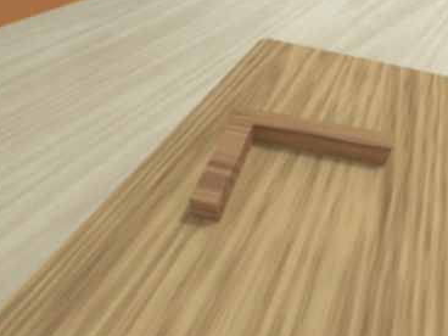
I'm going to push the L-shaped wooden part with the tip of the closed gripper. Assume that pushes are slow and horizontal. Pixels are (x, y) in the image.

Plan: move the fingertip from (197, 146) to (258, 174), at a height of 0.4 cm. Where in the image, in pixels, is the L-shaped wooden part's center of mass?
(277, 147)

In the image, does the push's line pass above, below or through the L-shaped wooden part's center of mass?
Below it

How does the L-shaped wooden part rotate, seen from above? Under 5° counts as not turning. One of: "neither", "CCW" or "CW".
CCW
